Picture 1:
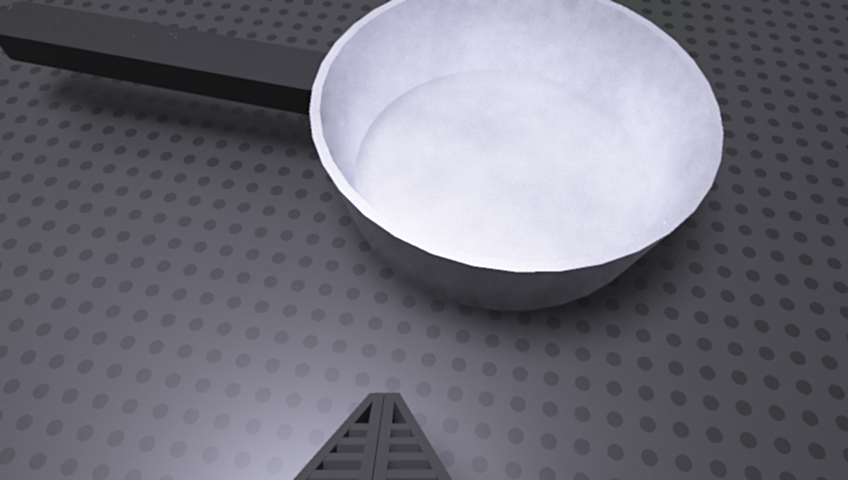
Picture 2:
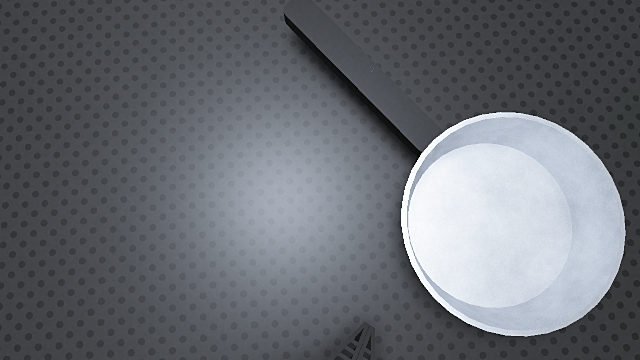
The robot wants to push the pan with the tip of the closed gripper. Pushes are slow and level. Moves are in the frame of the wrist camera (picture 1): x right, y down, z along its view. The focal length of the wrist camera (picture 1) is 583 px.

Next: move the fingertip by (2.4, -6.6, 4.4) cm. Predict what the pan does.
It slides along with almost no turn.
